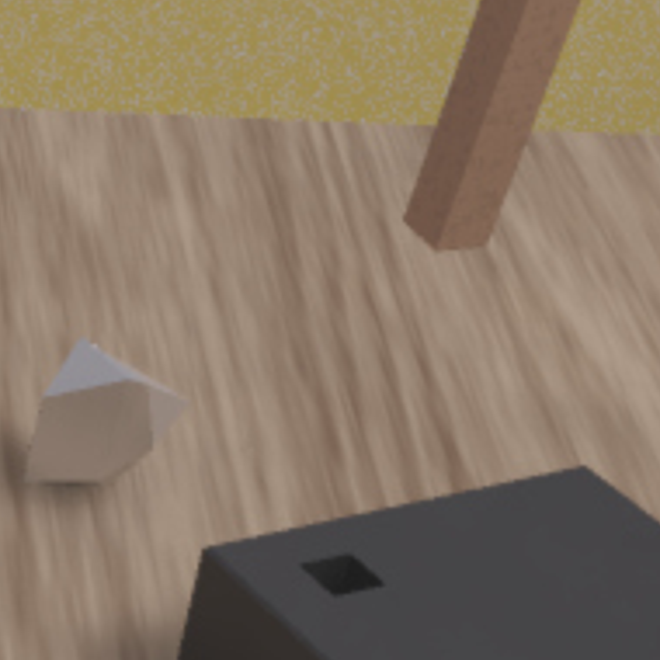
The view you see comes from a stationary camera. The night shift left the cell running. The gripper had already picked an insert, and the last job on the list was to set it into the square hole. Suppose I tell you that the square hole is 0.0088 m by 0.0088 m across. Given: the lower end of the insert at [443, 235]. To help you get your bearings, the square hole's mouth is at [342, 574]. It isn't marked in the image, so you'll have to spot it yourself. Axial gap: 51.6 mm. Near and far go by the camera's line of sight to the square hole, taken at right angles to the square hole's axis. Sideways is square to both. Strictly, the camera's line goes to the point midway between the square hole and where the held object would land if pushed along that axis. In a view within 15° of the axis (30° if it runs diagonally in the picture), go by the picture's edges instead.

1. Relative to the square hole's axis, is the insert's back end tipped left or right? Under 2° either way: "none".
right
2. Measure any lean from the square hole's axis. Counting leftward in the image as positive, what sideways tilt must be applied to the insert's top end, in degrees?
4.7°
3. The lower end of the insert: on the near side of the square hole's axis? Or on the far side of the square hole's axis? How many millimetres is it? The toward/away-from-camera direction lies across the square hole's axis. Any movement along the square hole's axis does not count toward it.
1.9 mm to the near side
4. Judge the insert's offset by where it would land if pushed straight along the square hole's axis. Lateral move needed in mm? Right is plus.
-1.1 mm
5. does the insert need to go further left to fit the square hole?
yes
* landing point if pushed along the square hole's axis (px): [348, 583]
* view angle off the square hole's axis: 59.4°
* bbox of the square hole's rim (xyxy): [298, 553, 387, 597]
